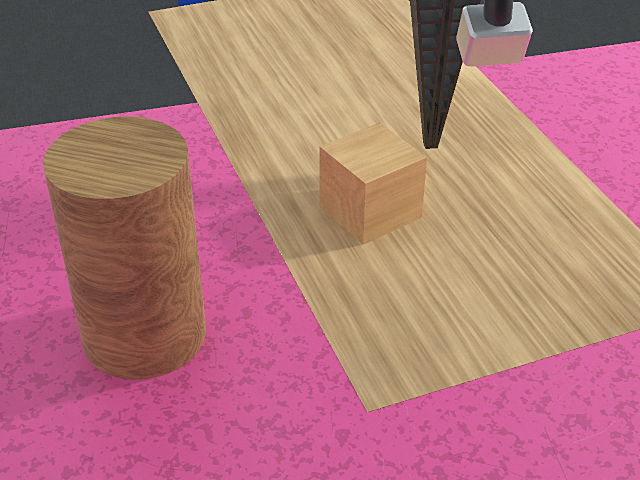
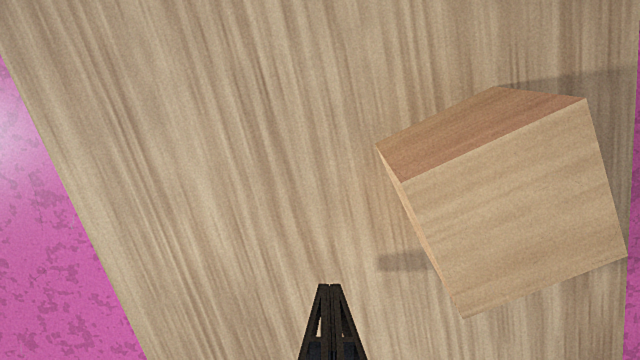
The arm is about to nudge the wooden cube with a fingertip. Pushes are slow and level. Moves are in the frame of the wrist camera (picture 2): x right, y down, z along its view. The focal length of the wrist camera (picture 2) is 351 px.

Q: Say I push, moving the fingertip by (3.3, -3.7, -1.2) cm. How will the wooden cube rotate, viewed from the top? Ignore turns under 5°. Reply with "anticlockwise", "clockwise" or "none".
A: clockwise

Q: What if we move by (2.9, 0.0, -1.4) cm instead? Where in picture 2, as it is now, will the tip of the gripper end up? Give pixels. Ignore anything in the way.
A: (419, 305)
